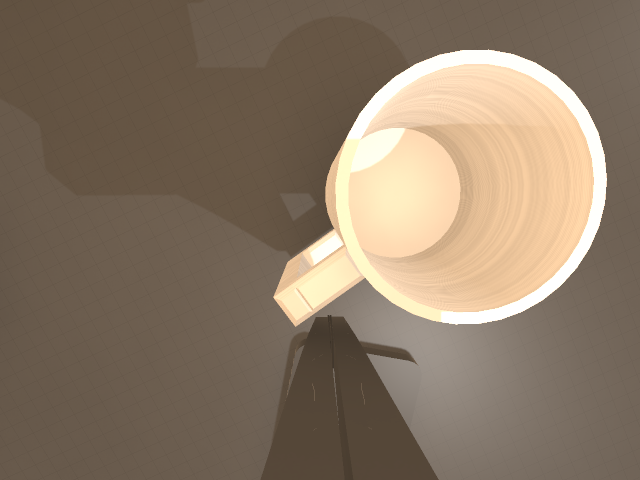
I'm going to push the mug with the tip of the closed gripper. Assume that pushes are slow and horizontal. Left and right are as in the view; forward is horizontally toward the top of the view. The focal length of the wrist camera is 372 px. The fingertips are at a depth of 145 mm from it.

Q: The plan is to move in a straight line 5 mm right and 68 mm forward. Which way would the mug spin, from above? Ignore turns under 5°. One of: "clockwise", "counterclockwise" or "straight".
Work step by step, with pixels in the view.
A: The push goes from [329, 327] to [342, 149].
In the view, it goes mostly up.
The center of mass is at [404, 202]. Projected to the push's height, it's at [414, 203].
The push's line passes left of the center of mass.
Pushing up, left of the center of mass, turns it clockwise.
Answer: clockwise
